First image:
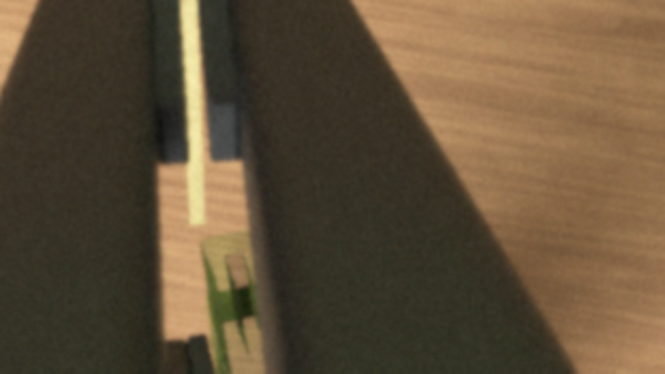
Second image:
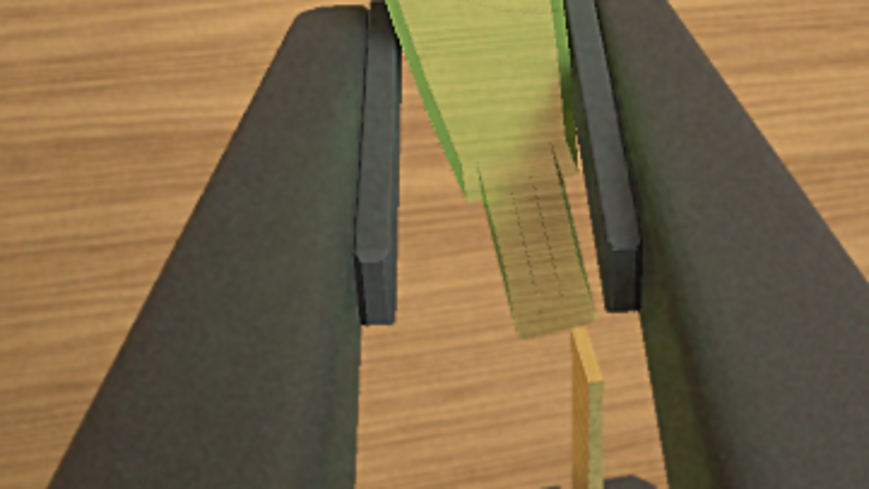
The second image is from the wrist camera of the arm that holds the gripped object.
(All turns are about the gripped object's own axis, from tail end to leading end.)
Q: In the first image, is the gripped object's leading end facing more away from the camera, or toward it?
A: toward
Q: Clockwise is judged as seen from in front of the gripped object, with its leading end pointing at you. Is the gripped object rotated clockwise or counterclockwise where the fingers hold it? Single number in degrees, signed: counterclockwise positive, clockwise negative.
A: -2
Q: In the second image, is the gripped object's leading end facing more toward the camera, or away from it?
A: away
